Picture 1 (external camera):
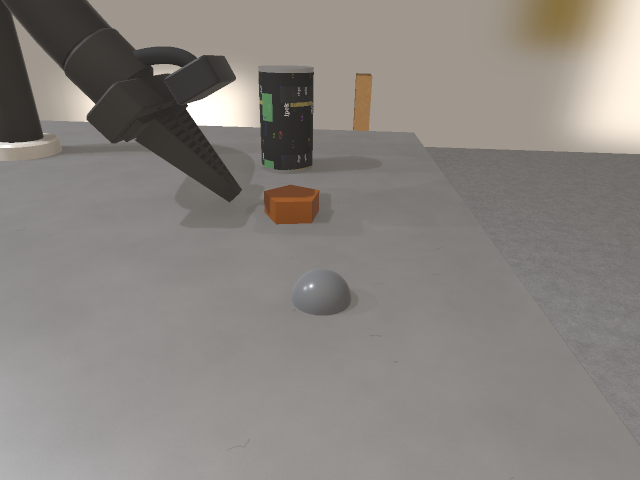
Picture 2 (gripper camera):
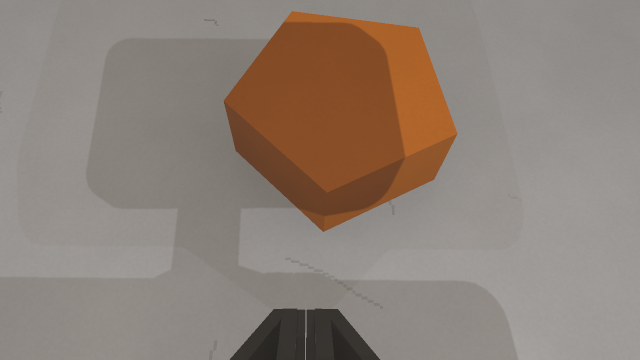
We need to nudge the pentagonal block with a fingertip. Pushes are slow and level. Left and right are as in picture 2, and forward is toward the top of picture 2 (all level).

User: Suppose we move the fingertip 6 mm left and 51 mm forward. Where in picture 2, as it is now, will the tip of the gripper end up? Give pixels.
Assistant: (282, 118)

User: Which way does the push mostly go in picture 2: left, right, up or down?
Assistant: up

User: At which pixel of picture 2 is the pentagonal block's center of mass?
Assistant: (340, 114)

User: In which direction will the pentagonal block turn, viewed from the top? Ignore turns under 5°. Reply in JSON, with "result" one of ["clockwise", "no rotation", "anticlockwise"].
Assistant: {"result": "clockwise"}
